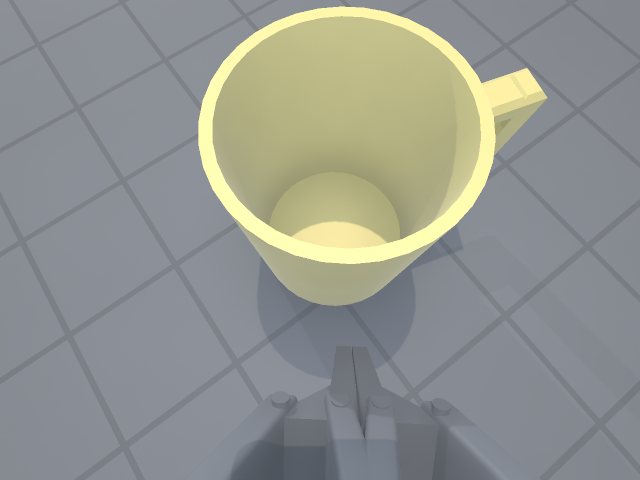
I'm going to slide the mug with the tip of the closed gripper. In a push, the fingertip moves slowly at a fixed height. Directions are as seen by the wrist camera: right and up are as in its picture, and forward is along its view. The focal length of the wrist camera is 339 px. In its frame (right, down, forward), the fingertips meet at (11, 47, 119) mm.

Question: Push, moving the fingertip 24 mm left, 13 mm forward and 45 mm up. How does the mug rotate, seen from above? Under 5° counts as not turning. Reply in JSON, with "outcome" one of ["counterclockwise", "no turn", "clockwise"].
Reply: {"outcome": "clockwise"}

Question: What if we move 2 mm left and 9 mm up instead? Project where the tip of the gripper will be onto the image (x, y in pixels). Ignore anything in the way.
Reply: (343, 349)

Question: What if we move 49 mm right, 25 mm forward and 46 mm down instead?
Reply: (458, 459)

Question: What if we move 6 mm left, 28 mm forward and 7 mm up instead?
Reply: (330, 333)
